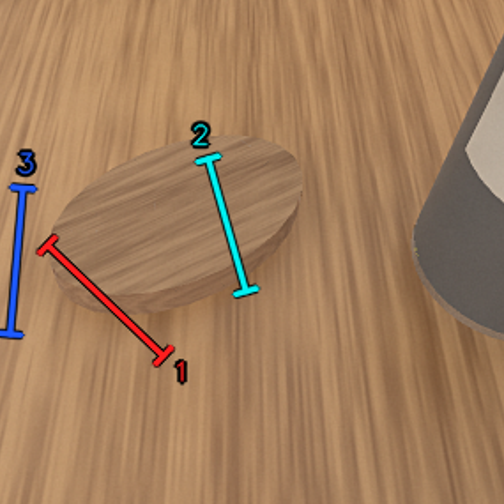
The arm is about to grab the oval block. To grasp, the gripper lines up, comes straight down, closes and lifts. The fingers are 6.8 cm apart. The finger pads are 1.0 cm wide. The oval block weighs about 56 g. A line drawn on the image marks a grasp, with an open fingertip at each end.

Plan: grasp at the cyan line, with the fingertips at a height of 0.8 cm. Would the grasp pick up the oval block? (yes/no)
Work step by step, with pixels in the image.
Open fingertips: (208, 158) and (245, 291)
Way in: a finger hits the oval block at (218, 145).
Answer: no
